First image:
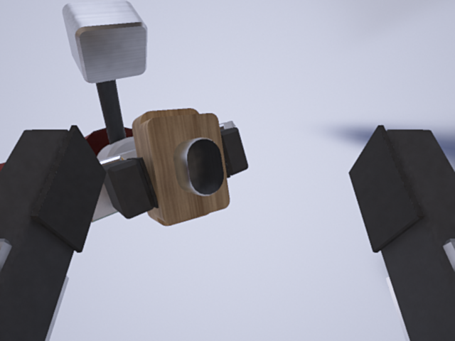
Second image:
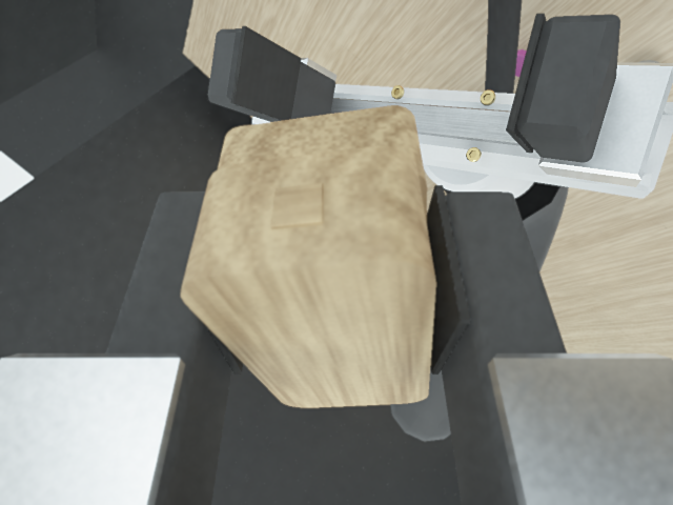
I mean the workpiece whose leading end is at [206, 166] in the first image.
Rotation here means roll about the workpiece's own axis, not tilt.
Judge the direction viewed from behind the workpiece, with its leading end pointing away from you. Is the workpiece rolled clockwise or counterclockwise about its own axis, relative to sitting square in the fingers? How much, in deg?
Counterclockwise, 9°
